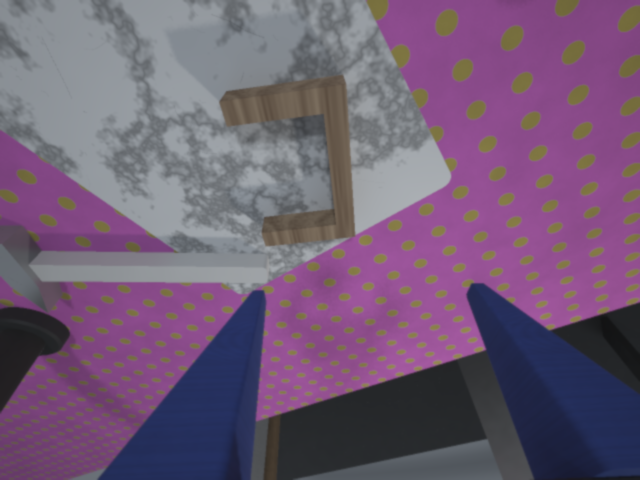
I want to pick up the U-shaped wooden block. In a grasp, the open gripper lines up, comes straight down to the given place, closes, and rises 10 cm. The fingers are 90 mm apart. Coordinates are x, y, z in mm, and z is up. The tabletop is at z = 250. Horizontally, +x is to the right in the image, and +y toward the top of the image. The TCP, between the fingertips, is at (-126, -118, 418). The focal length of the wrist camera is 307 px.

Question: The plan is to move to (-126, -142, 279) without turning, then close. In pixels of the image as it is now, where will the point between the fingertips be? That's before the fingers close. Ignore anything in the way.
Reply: (340, 179)

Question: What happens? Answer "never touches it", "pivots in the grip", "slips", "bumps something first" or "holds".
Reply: never touches it
